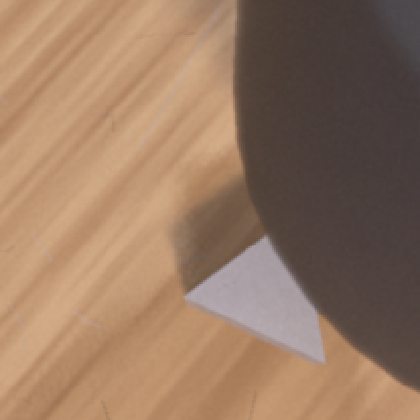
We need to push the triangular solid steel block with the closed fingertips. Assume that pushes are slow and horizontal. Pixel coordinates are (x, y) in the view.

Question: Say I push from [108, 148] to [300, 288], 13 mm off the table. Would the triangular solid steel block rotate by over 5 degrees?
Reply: Yes
